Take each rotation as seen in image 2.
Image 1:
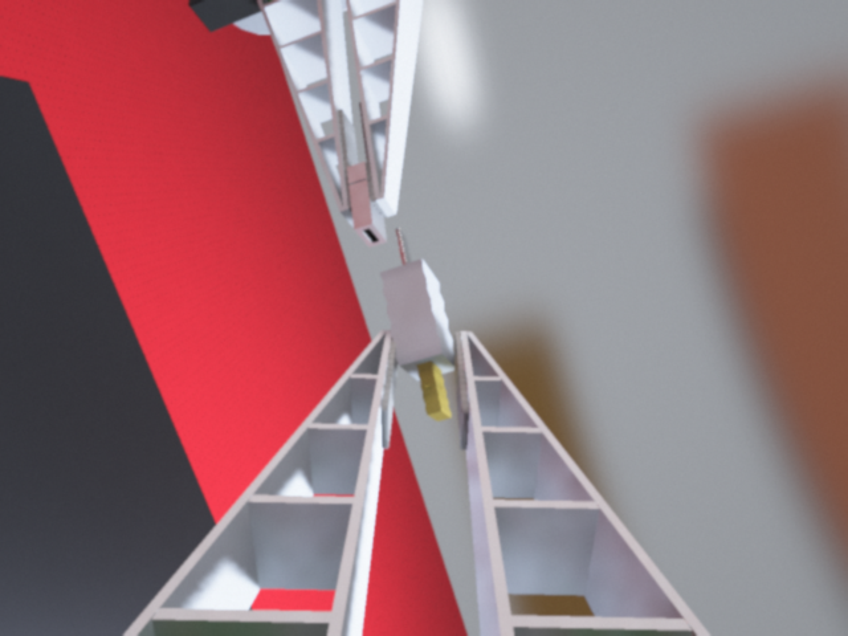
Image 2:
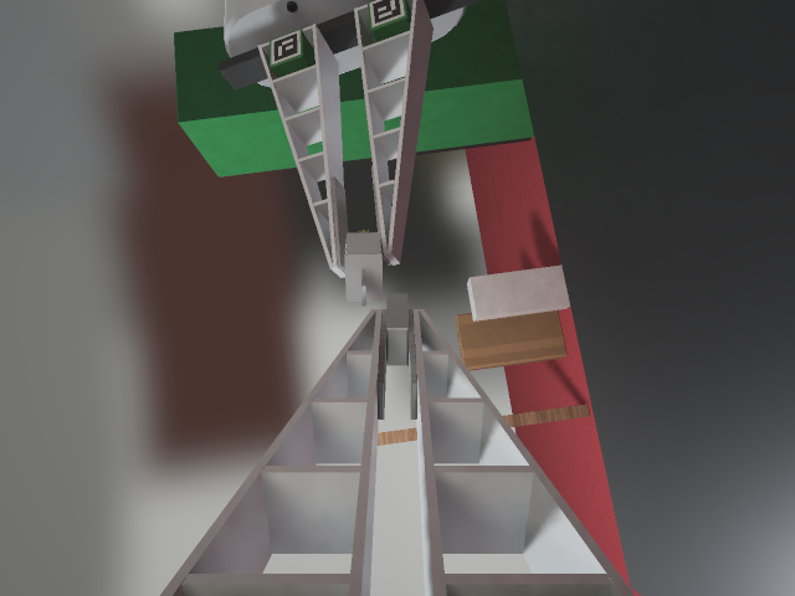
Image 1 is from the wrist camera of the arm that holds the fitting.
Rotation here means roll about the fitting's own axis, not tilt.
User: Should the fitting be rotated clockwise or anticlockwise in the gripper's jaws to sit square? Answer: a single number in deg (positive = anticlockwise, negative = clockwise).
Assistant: 18
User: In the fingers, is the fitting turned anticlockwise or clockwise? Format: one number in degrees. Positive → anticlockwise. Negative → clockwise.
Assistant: -18
